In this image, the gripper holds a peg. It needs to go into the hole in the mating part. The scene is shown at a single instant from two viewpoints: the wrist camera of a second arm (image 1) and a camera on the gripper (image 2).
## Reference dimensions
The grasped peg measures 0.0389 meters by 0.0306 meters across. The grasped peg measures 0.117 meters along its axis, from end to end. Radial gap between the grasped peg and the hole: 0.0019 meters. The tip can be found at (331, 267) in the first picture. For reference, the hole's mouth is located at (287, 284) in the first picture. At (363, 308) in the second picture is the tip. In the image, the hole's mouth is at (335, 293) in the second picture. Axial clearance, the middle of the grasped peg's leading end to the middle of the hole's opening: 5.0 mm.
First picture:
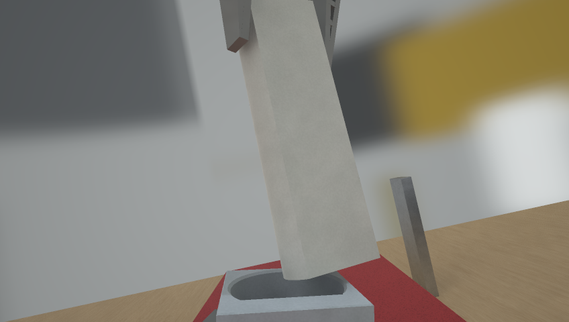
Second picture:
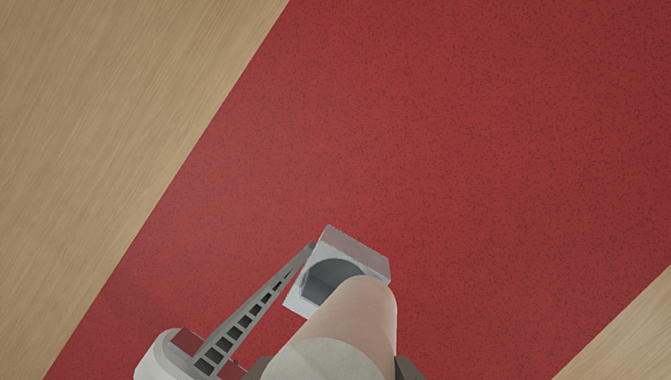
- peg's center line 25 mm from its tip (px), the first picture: (317, 205)
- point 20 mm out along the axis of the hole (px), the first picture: (286, 231)
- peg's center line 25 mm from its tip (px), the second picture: (359, 319)
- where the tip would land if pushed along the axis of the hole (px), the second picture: (363, 304)
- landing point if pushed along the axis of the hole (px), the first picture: (331, 280)
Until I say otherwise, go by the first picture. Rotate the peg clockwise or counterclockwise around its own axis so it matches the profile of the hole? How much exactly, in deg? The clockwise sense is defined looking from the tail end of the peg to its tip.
16° clockwise
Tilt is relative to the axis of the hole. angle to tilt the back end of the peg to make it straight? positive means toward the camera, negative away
+7°
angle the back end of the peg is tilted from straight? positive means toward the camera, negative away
-7°
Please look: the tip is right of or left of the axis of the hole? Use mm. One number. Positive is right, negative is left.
17.3
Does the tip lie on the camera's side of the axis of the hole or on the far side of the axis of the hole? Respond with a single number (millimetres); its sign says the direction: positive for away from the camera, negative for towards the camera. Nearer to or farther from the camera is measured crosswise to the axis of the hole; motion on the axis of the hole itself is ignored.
6.2
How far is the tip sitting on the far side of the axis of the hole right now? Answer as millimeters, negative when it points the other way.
6.2
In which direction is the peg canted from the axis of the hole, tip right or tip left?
right
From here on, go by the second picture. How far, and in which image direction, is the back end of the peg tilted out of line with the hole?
6° to the left
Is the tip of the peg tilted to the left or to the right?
The tip is tilted to the right.
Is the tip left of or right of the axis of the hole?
right
